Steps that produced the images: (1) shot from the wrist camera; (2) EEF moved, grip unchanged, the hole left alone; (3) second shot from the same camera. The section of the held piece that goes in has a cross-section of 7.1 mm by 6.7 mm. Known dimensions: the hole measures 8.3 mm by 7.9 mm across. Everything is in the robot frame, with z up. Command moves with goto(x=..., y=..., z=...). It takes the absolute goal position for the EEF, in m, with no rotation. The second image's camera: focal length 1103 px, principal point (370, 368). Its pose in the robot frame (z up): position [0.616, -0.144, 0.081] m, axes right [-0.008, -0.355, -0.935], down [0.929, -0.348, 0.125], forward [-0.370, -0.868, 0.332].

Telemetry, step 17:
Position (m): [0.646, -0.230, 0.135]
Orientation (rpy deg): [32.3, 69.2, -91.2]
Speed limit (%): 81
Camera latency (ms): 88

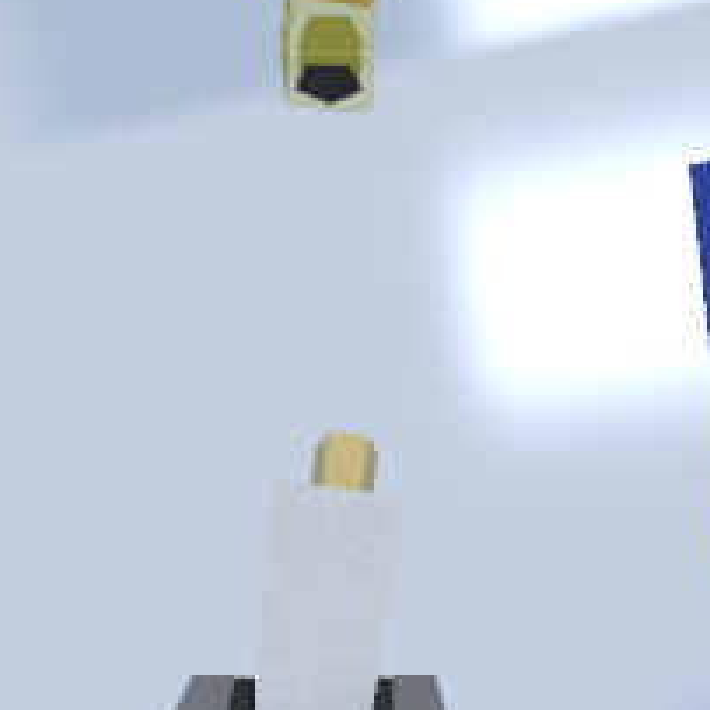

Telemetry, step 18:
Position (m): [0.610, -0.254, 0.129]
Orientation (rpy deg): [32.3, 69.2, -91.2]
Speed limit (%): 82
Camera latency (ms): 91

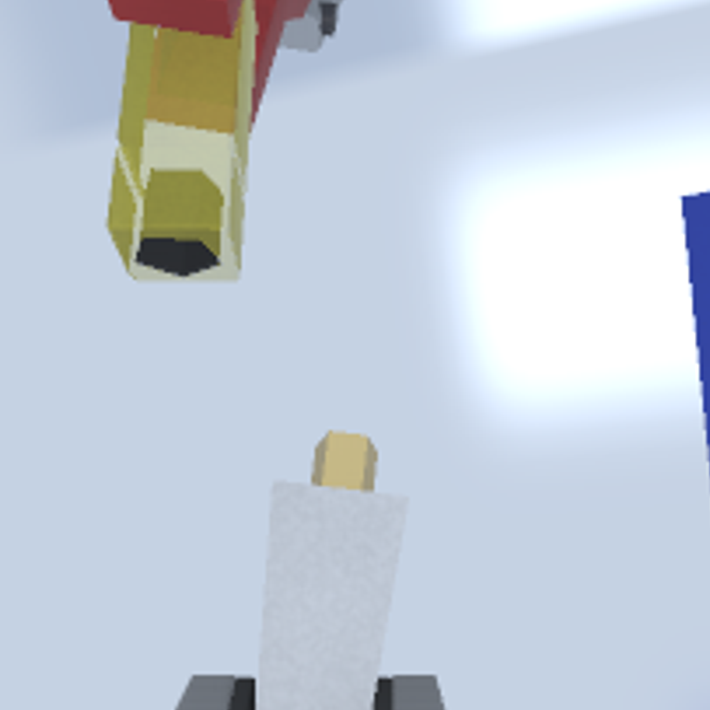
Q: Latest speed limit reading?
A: 82%

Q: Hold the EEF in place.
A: goto(x=0.610, y=-0.254, z=0.129)
